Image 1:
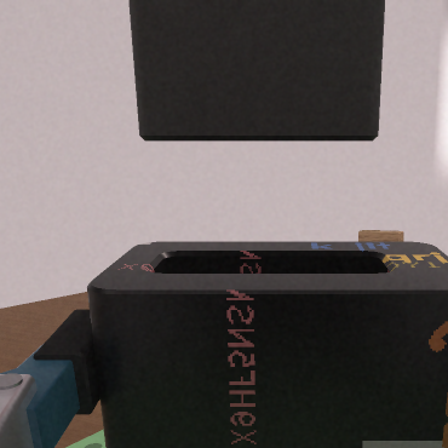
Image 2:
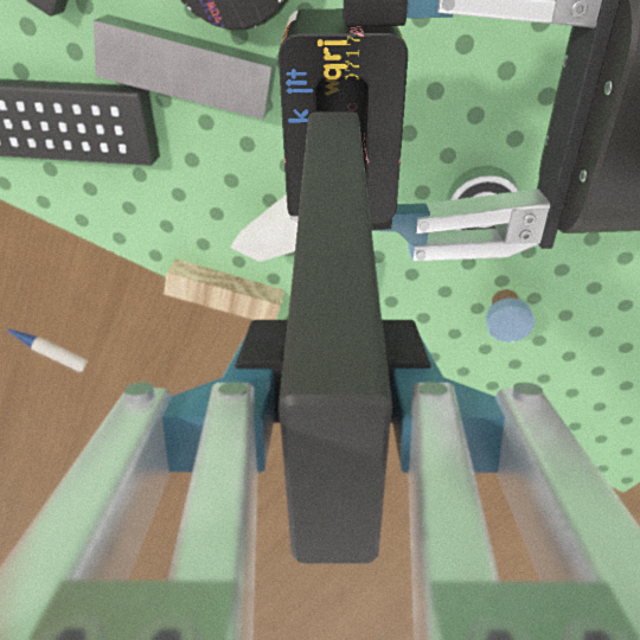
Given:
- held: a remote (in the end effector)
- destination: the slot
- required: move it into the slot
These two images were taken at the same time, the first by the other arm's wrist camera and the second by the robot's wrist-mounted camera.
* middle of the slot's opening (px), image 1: (271, 261)
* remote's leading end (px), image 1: (260, 140)
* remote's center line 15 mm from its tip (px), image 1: (259, 58)
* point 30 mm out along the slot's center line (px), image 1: (270, 109)
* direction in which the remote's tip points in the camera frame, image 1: [0.00, 0.94, 0.33]
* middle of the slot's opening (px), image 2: (341, 146)
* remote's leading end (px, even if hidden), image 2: (333, 177)
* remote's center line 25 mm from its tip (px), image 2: (333, 209)
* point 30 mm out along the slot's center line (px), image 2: (342, 178)
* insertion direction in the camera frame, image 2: [0.01, -0.61, 0.79]
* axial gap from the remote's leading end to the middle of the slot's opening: 24.2 mm
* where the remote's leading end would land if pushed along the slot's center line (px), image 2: (333, 151)
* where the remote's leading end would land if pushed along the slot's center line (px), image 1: (261, 257)
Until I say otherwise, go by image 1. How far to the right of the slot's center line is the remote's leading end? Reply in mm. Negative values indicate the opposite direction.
-2.0
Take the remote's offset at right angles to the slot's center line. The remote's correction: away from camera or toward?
Toward the camera.
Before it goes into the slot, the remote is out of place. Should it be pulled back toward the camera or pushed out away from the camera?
Pulled back
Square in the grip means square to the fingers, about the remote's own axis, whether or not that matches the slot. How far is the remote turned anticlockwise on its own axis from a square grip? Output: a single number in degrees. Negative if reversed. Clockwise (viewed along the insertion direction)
0
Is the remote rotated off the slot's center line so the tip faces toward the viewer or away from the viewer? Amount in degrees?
0°
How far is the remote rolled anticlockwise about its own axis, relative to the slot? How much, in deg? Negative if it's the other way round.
0
